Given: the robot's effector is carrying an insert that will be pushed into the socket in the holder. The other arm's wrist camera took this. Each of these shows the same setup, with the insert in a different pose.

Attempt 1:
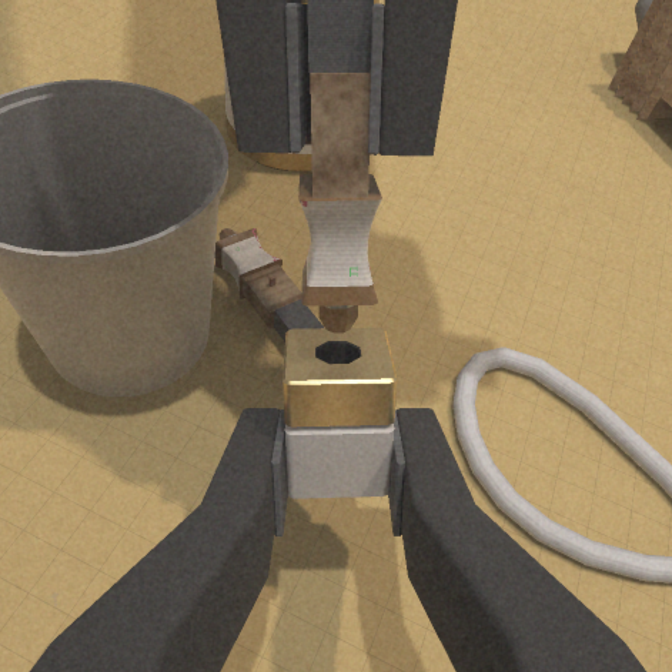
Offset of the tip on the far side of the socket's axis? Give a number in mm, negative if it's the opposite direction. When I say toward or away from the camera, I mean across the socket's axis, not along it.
0
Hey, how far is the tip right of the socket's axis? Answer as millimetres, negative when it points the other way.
0
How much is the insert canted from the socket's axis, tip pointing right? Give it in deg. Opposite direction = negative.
0
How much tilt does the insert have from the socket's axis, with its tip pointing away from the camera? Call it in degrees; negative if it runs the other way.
0

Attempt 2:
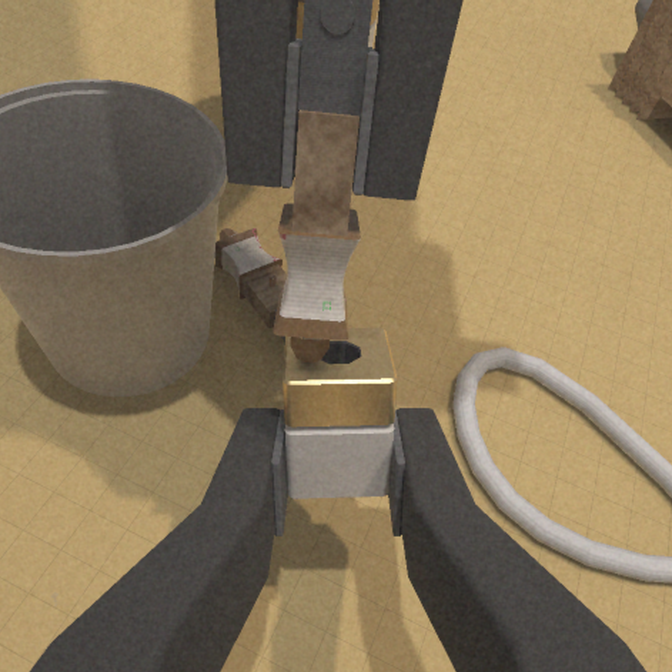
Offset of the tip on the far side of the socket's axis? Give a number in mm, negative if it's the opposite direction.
-2
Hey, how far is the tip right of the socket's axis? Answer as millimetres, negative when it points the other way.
-5
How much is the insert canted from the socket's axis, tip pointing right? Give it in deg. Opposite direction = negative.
-5
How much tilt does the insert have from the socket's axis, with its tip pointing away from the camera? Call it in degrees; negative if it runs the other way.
0

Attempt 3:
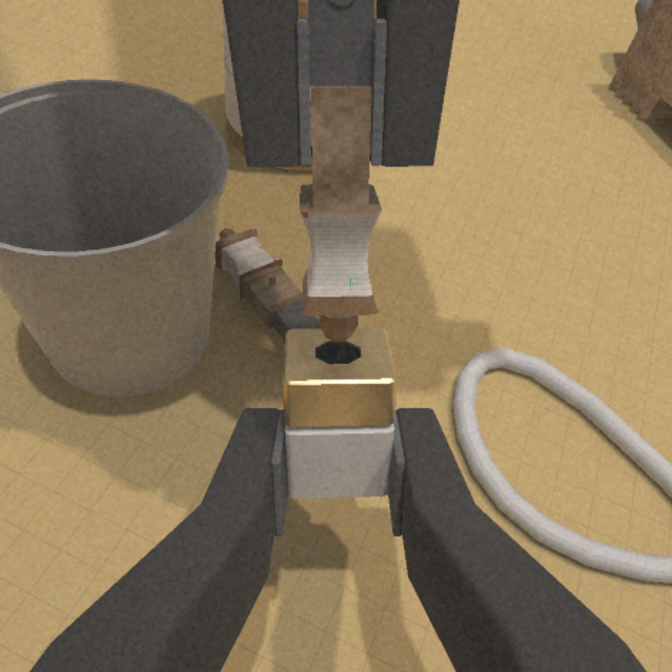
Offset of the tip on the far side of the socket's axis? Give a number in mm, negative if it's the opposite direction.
0
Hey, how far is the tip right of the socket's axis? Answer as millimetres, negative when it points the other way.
0
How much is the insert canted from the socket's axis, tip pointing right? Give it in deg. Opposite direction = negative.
0
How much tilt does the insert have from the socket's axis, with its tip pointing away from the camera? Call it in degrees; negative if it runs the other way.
0

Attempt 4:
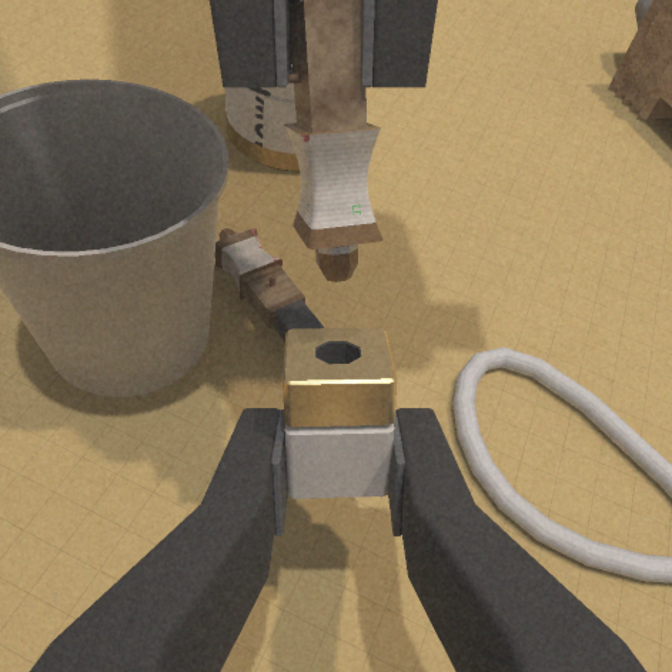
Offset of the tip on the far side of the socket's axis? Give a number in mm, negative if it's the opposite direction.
+2
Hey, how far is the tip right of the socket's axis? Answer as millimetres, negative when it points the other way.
0
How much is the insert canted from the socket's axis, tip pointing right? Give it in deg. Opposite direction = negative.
+3
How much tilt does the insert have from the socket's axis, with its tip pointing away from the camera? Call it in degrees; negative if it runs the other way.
-3

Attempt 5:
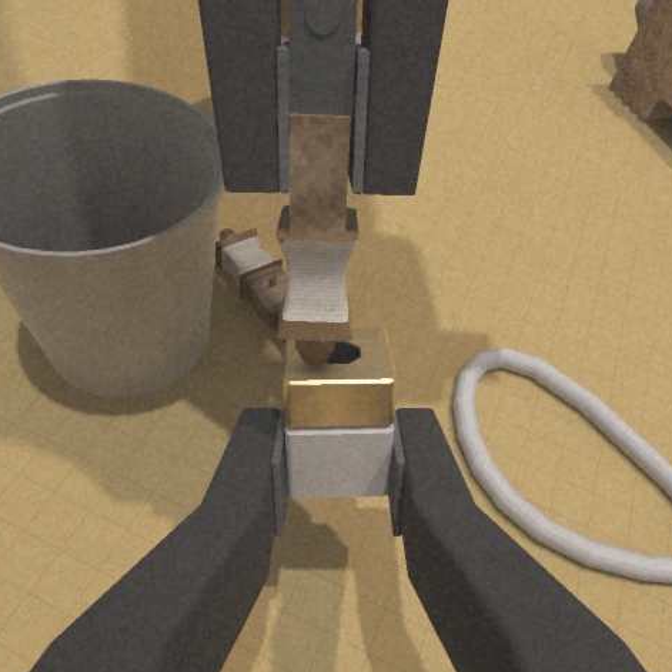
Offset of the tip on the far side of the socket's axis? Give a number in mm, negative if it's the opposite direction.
-2
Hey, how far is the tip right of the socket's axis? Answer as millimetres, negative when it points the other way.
-4
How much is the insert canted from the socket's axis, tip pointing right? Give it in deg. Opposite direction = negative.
-2
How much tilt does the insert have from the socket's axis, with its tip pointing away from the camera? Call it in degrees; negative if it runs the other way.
+1

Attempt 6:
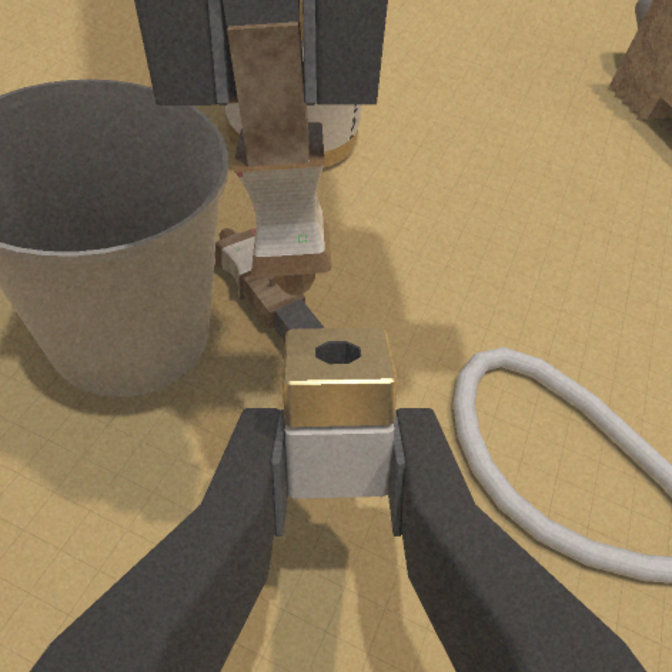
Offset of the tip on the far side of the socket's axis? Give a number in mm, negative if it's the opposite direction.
0
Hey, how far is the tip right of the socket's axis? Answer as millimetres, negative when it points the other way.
-6
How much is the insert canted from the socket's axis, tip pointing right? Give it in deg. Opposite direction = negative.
+3
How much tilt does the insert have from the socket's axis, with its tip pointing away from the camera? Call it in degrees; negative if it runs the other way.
+12

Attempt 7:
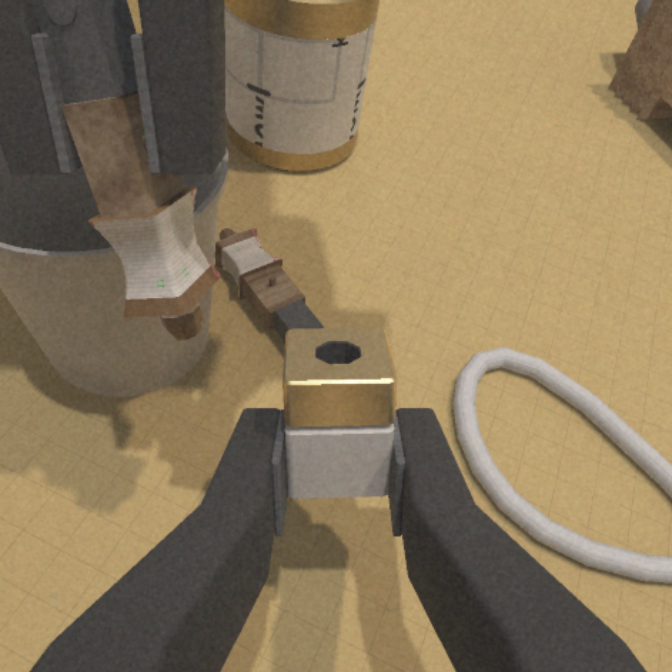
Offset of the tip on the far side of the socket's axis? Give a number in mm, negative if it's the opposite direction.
+6
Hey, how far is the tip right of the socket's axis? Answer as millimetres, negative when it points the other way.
-23
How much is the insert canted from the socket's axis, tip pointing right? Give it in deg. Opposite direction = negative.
+9

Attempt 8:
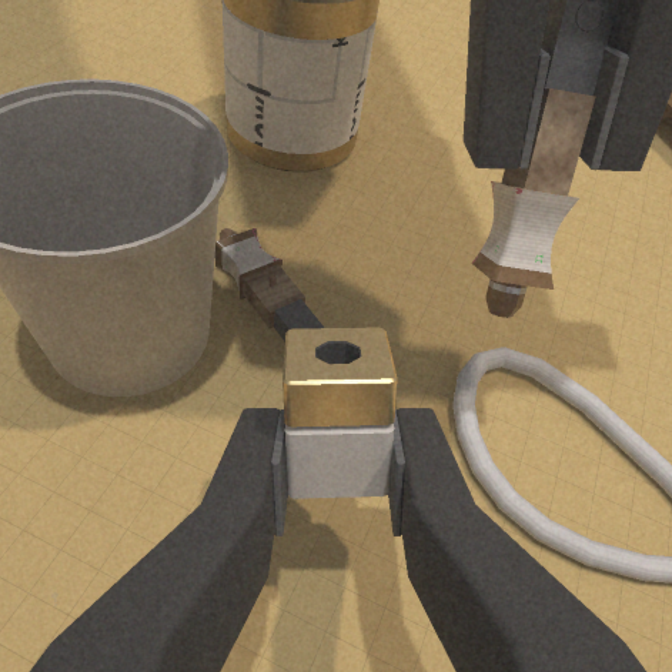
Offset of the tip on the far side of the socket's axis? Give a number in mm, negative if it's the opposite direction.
+17
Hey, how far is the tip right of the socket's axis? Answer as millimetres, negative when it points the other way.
+26
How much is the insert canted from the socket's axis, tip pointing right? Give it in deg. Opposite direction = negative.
-7
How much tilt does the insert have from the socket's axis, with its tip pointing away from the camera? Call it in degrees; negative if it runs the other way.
-11
